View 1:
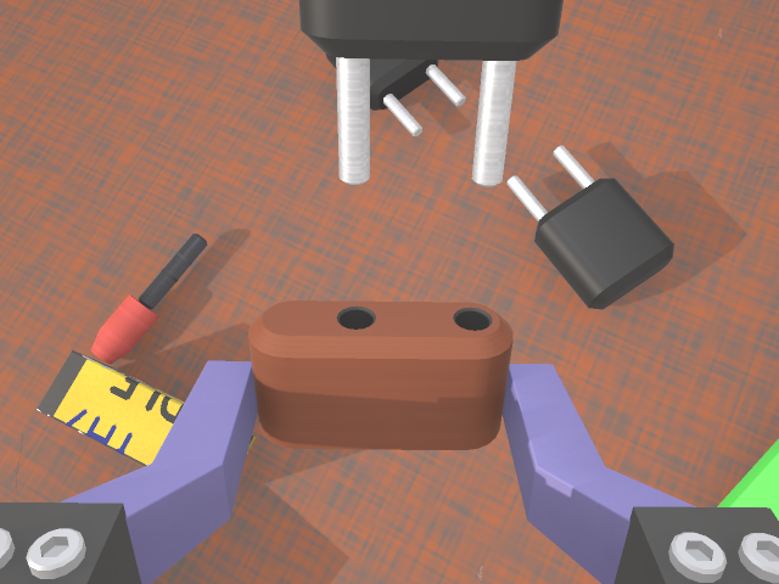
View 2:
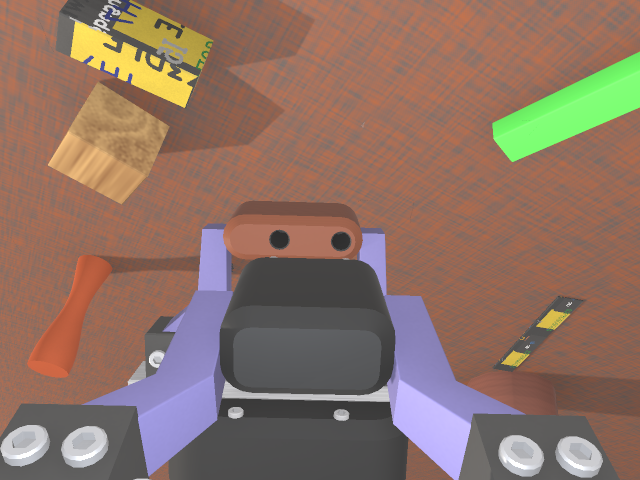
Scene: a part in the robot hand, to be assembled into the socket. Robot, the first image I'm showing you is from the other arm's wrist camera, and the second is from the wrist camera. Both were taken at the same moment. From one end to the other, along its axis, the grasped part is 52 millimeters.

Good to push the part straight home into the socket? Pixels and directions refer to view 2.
Yes. It's lined up and straight, so push it straight in.

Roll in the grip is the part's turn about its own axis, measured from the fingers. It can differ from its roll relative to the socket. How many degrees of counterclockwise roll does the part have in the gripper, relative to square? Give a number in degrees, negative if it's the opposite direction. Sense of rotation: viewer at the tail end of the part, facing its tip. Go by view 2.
0
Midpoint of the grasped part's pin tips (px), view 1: [420, 180]
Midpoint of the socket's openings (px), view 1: [414, 318]
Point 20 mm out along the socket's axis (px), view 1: [419, 208]
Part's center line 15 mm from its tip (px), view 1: [425, 75]
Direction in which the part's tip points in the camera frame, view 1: [-0.02, 0.83, 0.56]
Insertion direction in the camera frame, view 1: [-0.02, 0.83, 0.56]
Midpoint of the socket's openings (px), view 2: [310, 240]
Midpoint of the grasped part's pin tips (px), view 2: [309, 264]
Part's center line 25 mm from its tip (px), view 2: [308, 300]
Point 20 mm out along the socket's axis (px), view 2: [309, 260]
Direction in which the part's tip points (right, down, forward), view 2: [-0.01, -0.28, 0.96]
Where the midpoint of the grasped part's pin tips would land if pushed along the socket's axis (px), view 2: [310, 239]
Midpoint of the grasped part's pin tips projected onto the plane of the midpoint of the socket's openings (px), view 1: [414, 316]

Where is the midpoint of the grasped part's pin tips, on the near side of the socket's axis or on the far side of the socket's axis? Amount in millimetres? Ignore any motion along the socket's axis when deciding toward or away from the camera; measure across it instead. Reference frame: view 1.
0.3 mm to the far side
